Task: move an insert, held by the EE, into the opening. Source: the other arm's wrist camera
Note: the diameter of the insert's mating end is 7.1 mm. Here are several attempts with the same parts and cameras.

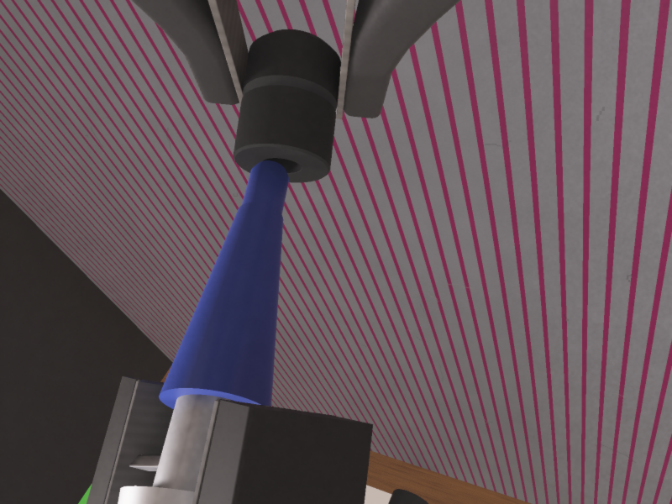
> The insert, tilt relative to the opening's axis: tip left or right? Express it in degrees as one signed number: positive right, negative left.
4
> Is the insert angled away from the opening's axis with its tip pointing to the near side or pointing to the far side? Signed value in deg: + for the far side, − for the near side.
20
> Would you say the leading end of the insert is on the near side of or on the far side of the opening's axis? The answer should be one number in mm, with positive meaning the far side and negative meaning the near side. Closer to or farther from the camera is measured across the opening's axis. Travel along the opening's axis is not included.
-1
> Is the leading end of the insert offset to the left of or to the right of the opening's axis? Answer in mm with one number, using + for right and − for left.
-2
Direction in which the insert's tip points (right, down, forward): [0.11, -0.83, 0.54]

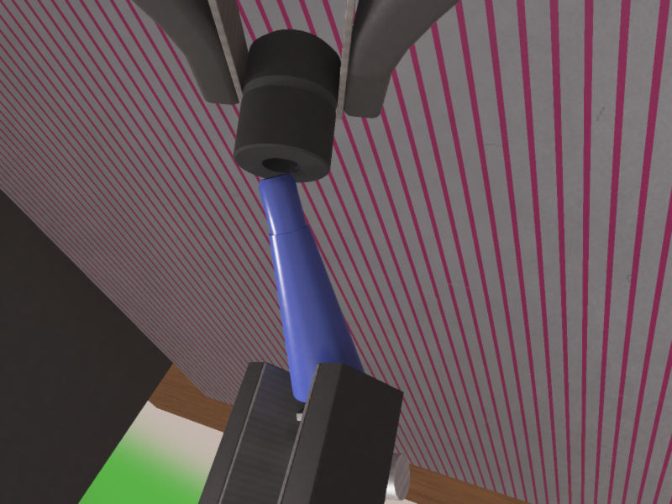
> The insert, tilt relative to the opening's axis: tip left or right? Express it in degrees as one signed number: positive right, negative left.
-22
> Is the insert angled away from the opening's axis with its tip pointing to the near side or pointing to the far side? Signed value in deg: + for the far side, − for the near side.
-22
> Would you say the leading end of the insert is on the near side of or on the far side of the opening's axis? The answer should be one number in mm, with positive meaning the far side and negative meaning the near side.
2
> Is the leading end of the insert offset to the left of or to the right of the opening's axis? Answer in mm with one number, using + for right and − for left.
-1
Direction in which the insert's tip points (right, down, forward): [-0.23, -0.95, -0.21]

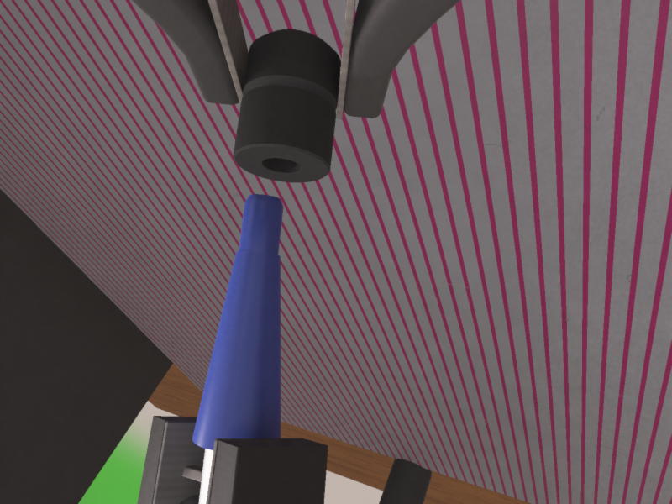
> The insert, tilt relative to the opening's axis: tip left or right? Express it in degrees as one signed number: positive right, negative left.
-1
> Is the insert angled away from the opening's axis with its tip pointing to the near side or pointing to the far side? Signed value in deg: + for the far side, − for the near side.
-7
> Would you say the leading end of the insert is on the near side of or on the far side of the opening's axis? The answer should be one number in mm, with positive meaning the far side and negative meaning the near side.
0
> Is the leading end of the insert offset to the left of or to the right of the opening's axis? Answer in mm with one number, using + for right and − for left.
-2
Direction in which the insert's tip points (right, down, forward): [0.10, -0.99, 0.09]

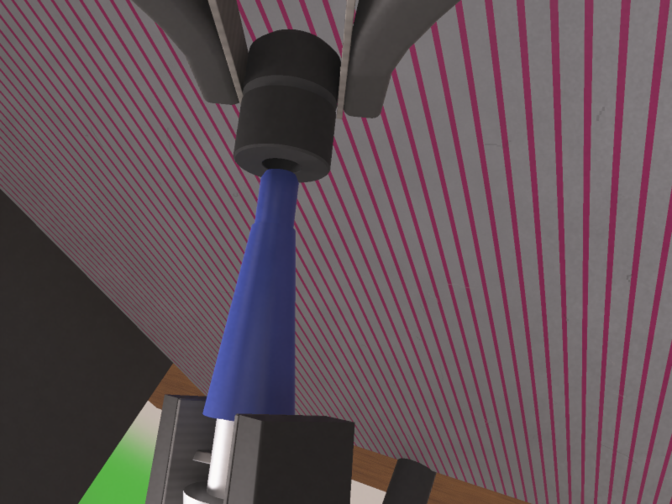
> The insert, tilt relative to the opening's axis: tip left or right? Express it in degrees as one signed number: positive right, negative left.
0
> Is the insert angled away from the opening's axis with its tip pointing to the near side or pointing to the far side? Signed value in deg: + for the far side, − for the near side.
0
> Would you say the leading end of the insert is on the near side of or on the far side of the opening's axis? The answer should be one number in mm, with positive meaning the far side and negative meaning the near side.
0
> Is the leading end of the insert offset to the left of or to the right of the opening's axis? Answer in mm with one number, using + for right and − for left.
0
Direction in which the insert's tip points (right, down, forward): [0.10, -0.97, 0.21]

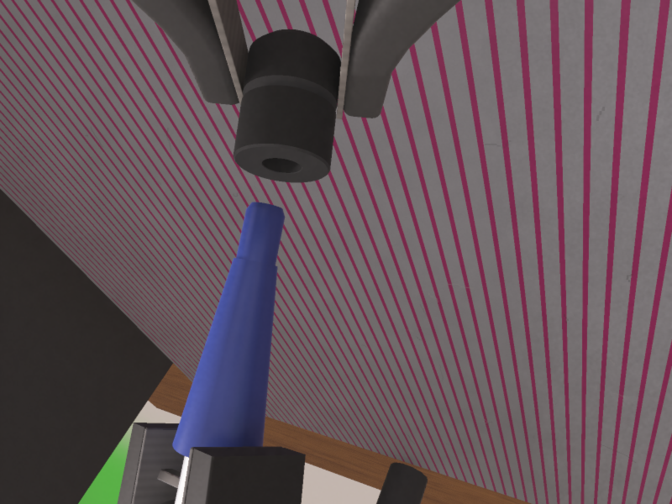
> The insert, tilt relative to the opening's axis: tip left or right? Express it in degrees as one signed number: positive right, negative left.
4
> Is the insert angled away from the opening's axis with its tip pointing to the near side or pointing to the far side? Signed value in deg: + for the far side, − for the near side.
-7
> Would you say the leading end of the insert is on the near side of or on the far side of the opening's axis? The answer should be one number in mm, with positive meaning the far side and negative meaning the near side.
-1
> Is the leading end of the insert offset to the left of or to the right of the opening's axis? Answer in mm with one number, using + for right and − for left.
-2
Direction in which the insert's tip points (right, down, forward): [0.18, -0.98, 0.09]

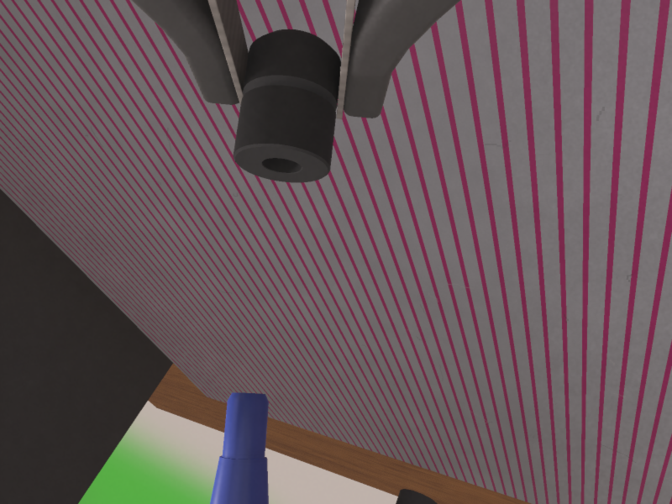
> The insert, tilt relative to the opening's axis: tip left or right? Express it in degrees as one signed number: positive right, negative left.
-3
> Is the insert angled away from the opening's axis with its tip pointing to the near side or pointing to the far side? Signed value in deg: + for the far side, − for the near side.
5
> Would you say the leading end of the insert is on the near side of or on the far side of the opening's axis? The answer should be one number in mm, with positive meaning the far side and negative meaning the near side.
3
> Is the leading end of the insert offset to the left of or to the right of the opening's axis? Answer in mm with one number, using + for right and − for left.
-1
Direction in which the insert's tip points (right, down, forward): [0.04, -0.96, 0.29]

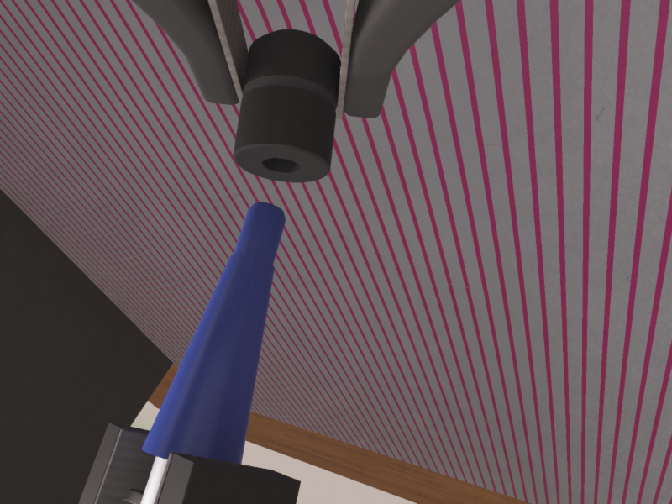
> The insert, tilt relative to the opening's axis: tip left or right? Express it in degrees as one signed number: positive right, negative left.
9
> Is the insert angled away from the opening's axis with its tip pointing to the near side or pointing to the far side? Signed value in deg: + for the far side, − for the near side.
5
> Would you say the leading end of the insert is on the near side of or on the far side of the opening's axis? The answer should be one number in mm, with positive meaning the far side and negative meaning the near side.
-1
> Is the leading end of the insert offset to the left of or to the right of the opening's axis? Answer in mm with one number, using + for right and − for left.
-1
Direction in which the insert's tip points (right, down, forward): [0.23, -0.92, 0.32]

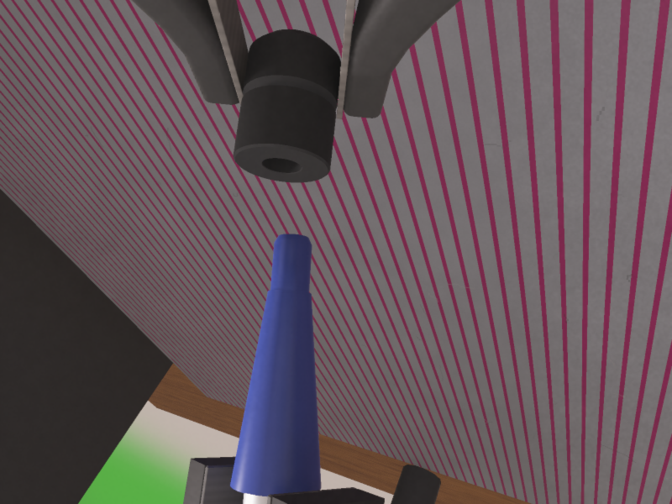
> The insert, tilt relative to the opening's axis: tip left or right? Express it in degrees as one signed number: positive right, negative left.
-3
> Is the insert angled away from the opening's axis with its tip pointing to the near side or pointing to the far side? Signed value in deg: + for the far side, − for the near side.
0
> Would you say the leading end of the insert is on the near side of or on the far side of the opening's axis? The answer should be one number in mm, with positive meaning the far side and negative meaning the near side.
3
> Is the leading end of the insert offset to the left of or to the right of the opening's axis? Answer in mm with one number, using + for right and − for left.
4
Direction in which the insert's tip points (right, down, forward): [0.05, -0.98, 0.21]
